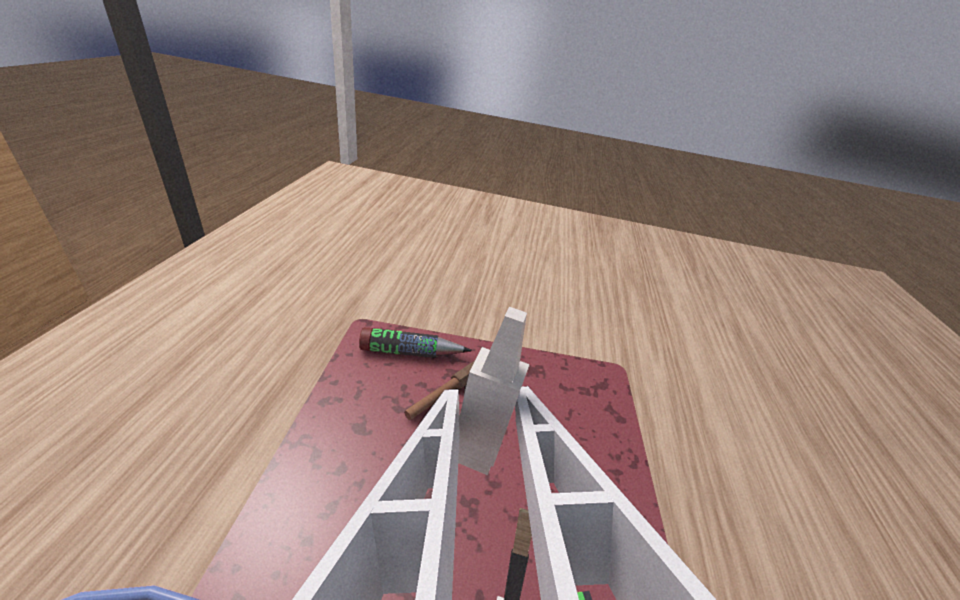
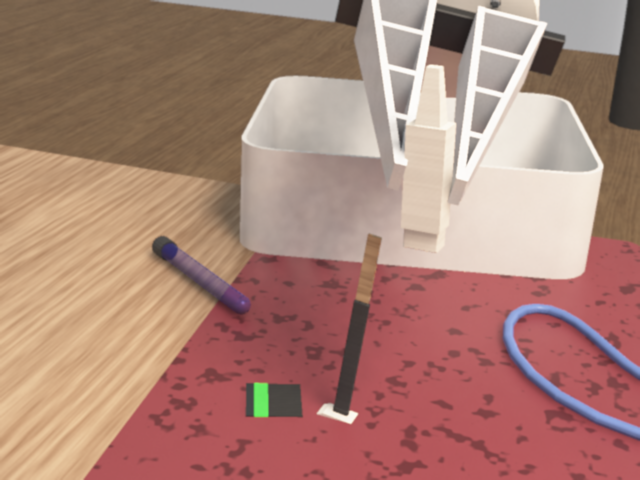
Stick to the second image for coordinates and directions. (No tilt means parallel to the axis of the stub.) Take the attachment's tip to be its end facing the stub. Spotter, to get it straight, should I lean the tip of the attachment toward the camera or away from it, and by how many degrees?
Away from the camera, 2.9°
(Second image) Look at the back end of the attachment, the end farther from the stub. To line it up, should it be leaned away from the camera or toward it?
Toward it
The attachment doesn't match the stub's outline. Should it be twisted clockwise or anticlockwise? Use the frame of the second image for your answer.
anticlockwise
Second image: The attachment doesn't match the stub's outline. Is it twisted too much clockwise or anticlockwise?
clockwise
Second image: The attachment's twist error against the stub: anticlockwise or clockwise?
The twist error is clockwise.
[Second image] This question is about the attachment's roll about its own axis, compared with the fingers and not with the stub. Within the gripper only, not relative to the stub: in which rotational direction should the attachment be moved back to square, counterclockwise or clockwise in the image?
Counterclockwise
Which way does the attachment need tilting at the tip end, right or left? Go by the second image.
Left
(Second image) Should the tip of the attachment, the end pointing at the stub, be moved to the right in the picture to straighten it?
No
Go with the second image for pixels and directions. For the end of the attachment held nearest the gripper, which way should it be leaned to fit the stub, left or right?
right
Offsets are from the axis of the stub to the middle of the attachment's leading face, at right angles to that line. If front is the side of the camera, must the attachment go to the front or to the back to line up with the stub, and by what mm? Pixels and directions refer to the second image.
To the back, 16 mm.
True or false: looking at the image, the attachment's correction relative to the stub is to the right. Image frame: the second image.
False
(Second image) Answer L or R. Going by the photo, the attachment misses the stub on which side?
R
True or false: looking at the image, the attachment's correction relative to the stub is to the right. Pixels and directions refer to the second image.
False
